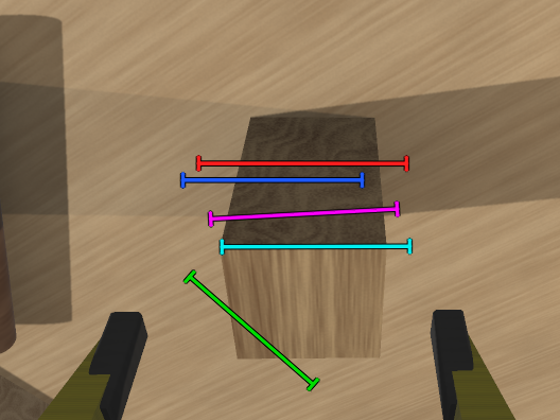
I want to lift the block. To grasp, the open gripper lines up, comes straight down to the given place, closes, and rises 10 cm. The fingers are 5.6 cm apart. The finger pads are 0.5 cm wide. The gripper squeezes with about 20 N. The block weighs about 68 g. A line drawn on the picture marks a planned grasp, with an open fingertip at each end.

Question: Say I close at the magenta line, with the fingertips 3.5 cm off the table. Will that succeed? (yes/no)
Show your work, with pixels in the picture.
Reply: Open fingertips: (210, 218) and (397, 208)
Way in: clear.
The fingers overlap it by 3.0 cm from their tips.
Width at the pads: 4.0 cm
Once gripped, the pads press on it head-on.
Weight: about 68 g
Center of mass: (311, 229), 0.8 cm horizontally from the middle of where it's gripped
The pads can hold that.
Answer: yes
